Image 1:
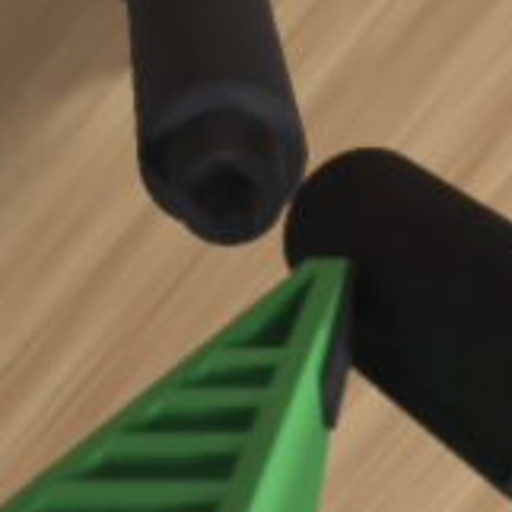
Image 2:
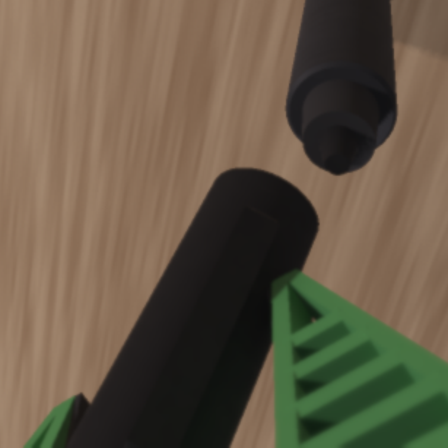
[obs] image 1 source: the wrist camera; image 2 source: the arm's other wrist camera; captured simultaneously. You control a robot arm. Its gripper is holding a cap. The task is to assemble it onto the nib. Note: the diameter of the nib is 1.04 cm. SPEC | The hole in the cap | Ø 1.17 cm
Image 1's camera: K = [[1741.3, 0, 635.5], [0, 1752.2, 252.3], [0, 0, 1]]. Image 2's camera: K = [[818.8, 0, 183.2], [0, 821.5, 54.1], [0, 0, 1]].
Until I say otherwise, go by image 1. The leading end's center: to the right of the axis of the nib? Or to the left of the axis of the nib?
Right
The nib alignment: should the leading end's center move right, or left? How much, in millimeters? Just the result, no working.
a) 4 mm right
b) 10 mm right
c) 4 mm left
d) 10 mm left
d
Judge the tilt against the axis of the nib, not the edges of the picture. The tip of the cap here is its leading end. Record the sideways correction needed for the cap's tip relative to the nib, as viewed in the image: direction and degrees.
Right, 20°
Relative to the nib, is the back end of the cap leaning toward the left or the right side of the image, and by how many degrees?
Toward the right side, 20 degrees
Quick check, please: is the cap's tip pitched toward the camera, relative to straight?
No
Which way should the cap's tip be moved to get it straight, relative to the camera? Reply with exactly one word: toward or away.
toward
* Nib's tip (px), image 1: (235, 226)
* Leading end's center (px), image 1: (358, 226)
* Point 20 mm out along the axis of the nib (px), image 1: (255, 349)
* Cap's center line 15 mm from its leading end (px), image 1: (445, 287)
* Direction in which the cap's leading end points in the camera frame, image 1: [-0.57, -0.33, 0.75]
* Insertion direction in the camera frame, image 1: [-0.27, -0.47, 0.84]
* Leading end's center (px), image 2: (264, 207)
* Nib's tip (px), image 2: (337, 164)
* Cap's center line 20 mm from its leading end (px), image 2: (200, 342)
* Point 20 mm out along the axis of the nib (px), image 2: (330, 271)
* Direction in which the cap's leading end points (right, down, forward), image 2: [0.42, -0.60, 0.68]
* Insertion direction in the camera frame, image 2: [0.20, -0.42, 0.89]
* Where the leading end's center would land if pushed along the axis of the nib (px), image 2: (267, 194)
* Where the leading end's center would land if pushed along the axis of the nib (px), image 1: (354, 211)
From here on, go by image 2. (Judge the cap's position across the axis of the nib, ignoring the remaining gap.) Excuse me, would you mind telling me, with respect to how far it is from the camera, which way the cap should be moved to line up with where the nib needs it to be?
Nearer the camera
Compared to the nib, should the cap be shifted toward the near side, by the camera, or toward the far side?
Toward the near side, 6 mm.
